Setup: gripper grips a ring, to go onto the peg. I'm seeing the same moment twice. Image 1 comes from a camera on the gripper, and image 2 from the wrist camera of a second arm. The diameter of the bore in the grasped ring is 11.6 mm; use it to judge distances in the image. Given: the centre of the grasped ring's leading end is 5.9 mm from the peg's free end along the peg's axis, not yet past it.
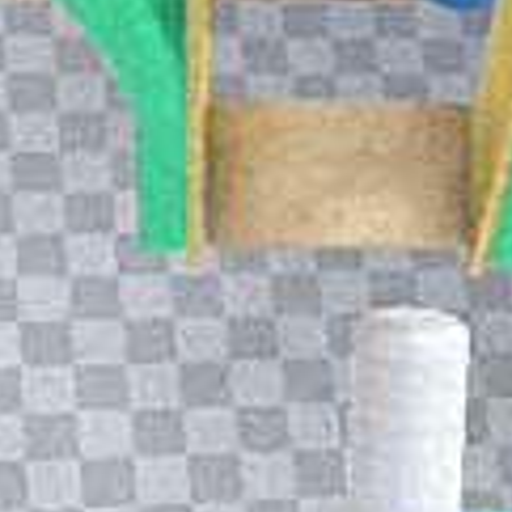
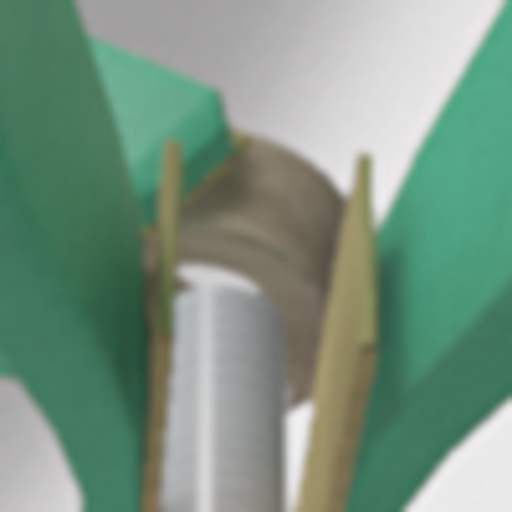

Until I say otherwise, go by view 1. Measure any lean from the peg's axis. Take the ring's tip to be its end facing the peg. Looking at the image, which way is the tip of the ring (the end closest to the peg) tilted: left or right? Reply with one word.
right
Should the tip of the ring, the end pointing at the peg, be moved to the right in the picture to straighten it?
No
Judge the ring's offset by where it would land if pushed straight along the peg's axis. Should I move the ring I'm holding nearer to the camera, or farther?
I should move it farther.
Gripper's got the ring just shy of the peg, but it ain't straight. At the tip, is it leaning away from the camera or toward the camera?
Toward
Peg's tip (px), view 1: (411, 319)
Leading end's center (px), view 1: (337, 245)
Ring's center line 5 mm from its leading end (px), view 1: (337, 173)
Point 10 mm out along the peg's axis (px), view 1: (417, 182)
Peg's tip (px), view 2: (221, 325)
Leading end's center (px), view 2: (203, 331)
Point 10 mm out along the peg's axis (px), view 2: (222, 220)
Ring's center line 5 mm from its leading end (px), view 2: (218, 281)
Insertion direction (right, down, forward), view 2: [-0.02, 0.79, -0.61]
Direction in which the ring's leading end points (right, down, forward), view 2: [-0.22, 0.78, -0.58]
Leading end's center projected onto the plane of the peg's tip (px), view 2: (202, 394)
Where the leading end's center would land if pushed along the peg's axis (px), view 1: (334, 327)
